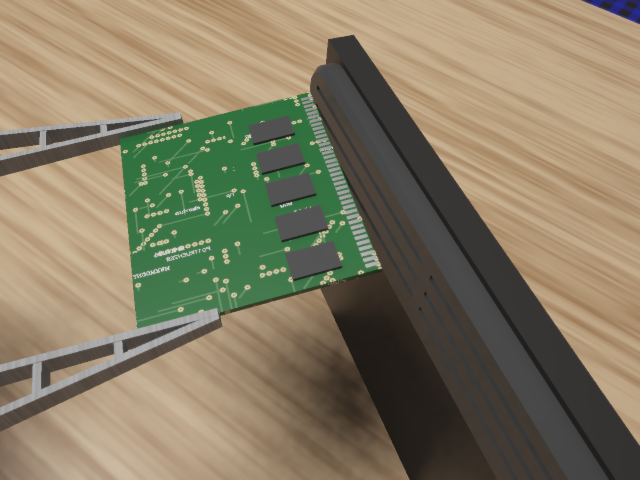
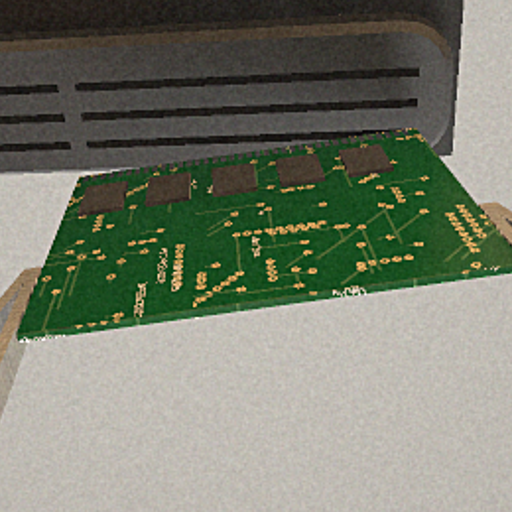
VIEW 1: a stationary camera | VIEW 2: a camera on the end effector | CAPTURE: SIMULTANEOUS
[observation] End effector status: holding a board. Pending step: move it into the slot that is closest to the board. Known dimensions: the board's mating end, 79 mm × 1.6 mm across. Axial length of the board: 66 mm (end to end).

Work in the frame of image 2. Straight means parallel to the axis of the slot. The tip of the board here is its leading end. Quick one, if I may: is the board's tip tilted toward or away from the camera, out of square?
Away

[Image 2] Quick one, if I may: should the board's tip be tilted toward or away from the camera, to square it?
Toward

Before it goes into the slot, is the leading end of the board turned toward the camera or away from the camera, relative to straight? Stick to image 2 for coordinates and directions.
away

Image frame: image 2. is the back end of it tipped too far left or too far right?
right

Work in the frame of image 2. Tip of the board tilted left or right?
Left

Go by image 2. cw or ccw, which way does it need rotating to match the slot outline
cw
